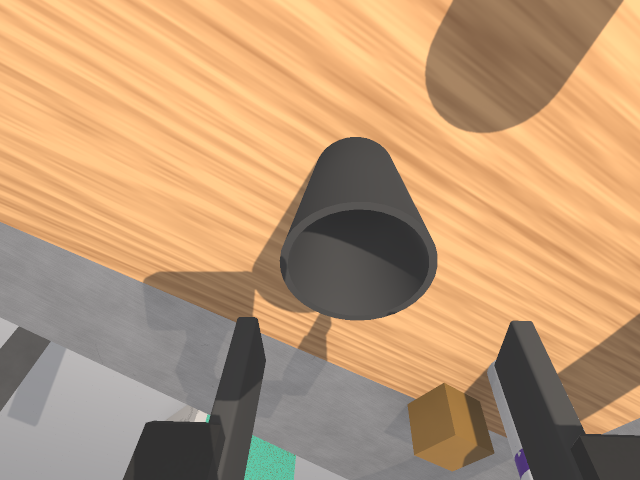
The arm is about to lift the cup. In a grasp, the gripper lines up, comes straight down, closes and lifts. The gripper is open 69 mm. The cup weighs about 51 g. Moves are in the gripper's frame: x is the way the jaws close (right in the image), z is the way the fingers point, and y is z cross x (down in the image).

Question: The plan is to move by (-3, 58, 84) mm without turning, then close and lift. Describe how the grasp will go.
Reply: It slips out as the fingers close.

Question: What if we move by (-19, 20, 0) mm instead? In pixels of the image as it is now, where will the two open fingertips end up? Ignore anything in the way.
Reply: (212, 377) and (424, 382)

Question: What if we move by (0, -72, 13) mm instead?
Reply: (230, 71) and (565, 62)
